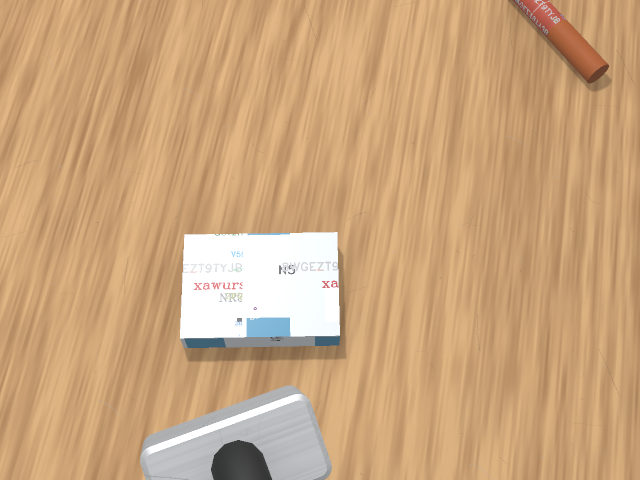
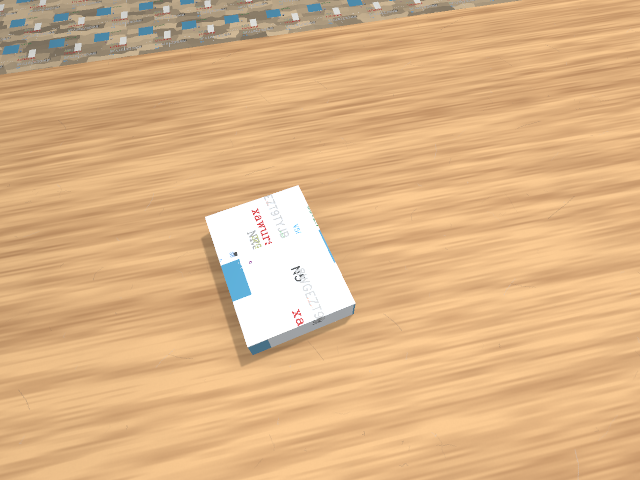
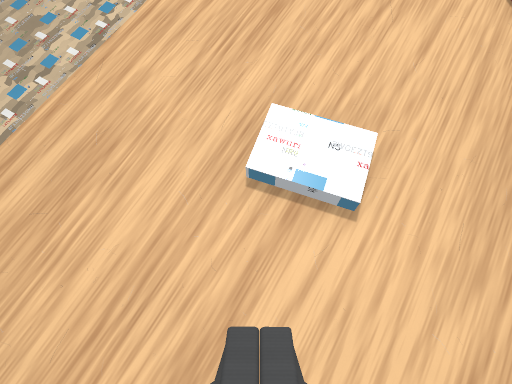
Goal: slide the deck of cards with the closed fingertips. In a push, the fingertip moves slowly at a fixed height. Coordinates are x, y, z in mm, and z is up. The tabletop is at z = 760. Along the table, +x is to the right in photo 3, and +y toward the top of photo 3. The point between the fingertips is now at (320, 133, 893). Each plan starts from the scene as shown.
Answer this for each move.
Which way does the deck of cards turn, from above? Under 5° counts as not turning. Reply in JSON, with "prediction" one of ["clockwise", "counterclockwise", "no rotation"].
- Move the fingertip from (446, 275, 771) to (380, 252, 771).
{"prediction": "clockwise"}
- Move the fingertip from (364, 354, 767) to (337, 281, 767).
{"prediction": "counterclockwise"}
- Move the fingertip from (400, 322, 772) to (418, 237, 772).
{"prediction": "clockwise"}
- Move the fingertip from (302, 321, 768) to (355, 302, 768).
{"prediction": "clockwise"}
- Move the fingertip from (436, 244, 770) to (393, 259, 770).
{"prediction": "no rotation"}
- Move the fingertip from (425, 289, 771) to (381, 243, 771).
{"prediction": "clockwise"}
